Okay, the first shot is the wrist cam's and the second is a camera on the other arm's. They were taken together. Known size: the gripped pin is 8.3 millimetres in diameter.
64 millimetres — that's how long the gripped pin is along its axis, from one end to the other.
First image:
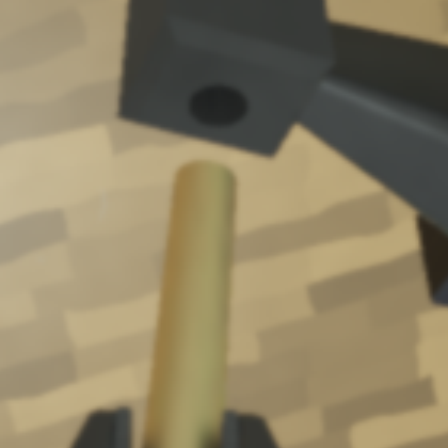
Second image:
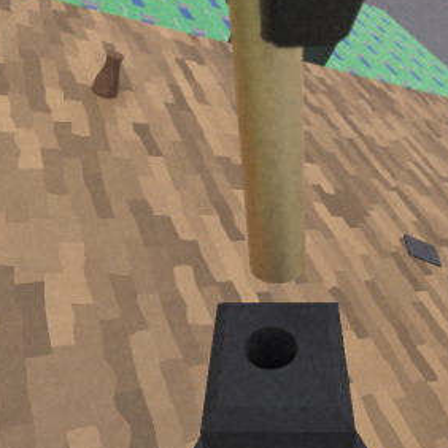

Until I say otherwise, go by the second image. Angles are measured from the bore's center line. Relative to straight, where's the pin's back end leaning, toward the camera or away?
It's leaning away from the camera.
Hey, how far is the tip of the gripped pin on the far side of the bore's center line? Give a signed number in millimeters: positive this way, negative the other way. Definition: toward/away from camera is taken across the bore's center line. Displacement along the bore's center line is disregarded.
2
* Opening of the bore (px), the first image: [218, 106]
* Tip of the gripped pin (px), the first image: [205, 181]
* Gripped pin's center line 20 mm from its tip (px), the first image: [193, 318]
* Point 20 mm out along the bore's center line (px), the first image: [220, 221]
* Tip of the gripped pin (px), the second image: [277, 265]
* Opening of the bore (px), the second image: [270, 347]
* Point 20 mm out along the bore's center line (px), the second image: [267, 252]
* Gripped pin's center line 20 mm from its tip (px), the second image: [271, 142]
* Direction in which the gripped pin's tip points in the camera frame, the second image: [0.05, 0.87, 0.49]
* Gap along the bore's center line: 15 mm
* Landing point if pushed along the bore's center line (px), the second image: [279, 335]
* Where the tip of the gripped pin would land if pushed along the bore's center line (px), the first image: [205, 96]
